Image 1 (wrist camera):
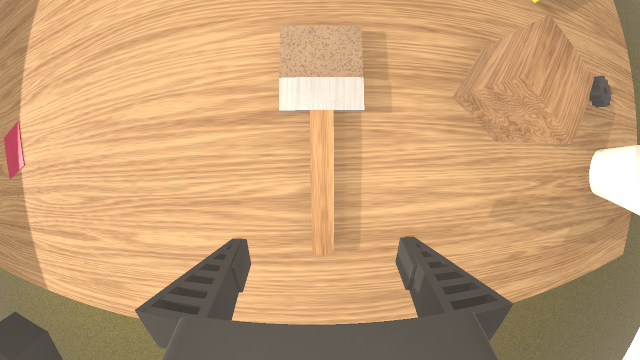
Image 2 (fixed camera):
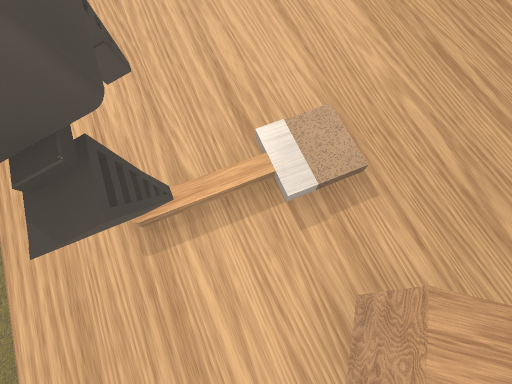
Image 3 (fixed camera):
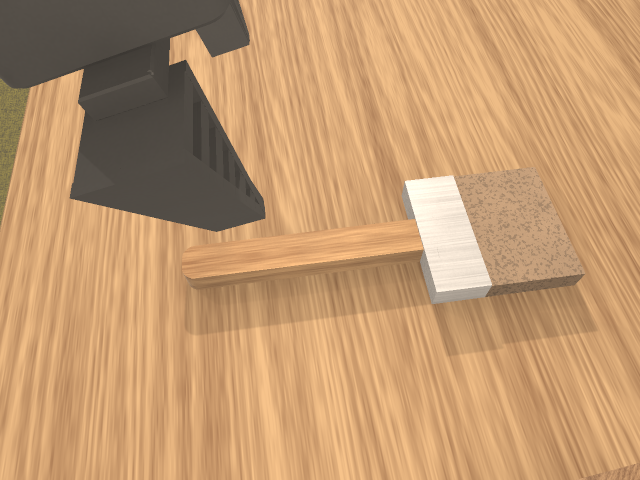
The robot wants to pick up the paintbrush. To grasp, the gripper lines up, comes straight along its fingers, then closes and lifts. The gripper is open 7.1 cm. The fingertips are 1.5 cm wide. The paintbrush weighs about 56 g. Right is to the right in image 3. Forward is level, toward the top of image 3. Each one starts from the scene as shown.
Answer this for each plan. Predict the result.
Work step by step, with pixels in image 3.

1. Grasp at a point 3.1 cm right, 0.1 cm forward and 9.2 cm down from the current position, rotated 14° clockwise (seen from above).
Open fingertips: [318, 321] and [333, 196]
Their height above the table: 0.7 cm
Way in: clear.
The fingers overlap it by 0.8 cm from their tips.
Width at the pads: 2.2 cm
Once gripped, the pads press on it head-on.
Weight: about 56 g
Center of mass: [423, 239]
The pads can hold that.
Answer: It's held firmly, and lifts cleanly.

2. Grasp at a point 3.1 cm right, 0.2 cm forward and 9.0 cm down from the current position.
Open fingertips: [317, 193] and [338, 317]
Their height above the table: 0.8 cm
Way in: clear.
The fingers overlap it by 0.6 cm from their tips.
Width at the pads: 1.7 cm
Once gripped, the pads press on it head-on.
Weight: about 56 g
Center of mass: [423, 239]
The pads can hold that.
Answer: It's held firmly, and lifts cleanly.

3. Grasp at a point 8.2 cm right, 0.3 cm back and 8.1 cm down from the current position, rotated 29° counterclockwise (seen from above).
Open fingertips: [387, 200] and [493, 305]
Their height above the table: 1.7 cm
Way in: clear.
Between the pads: nothing. They close 0.3 cm short of it.
Answer: The fingers miss it, and close on air.

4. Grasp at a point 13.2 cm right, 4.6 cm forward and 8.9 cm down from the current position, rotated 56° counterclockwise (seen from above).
Open fingertips: [453, 154] and [585, 200]
Their height above the table: 1.0 cm
Way in: clear.
The fingers overlap it by 0.4 cm from their tips.
They meet a corner or a slope.
That's too steep for friction to hold.
Answer: It slips out as the fingers close.

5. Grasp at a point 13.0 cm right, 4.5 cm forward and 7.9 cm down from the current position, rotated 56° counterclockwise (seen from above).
Open fingertips: [453, 144] and [590, 190]
Their height above the table: 1.9 cm
Way in: clear.
Between the pads: nothing. They close 0.6 cm short of it.
Answer: The fingers miss it, and close on air.

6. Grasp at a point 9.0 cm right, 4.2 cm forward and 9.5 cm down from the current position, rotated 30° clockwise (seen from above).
Open fingertips: [416, 242] and [452, 144]
Their height above the table: 0.4 cm
Way in: a finger hits the paintbrush at [395, 236].
Answer: A finger hits the paintbrush on the way in.
